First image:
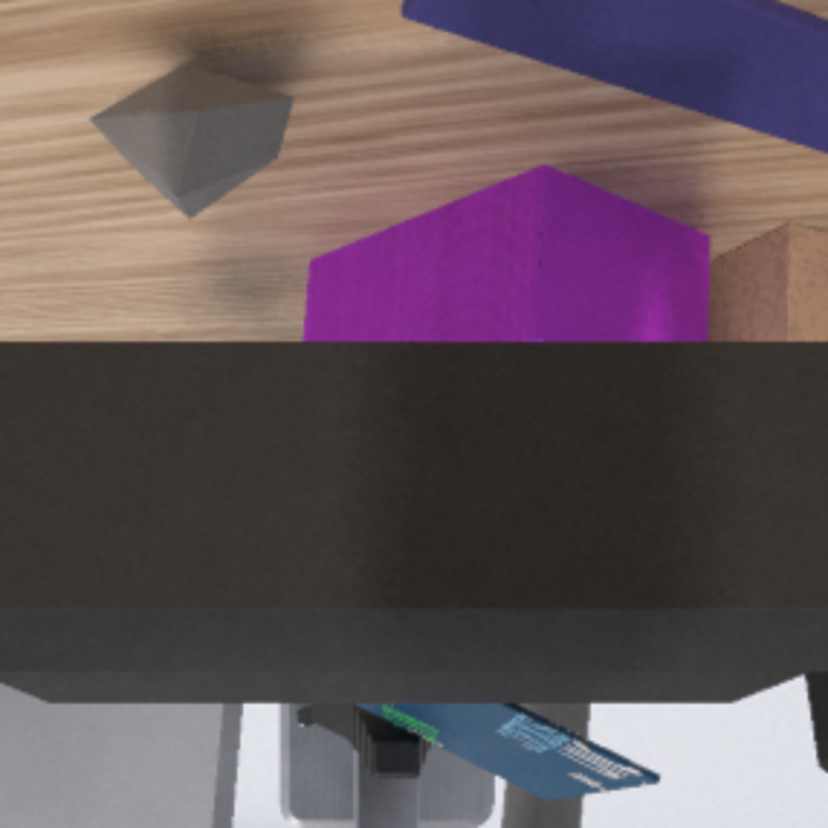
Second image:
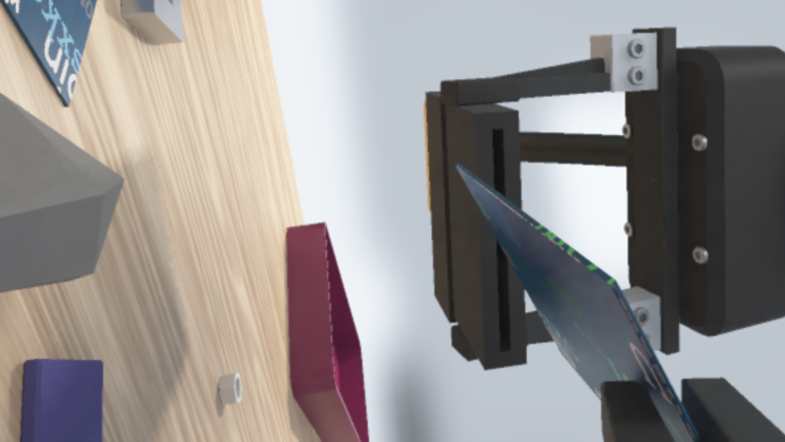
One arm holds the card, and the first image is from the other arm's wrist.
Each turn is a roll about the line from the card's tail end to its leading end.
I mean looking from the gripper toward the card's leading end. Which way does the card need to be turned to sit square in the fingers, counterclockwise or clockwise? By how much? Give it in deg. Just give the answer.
27° clockwise
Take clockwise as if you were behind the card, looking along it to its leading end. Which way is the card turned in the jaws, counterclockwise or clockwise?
counterclockwise
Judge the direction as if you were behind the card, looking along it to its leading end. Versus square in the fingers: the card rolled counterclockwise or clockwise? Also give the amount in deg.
27° counterclockwise
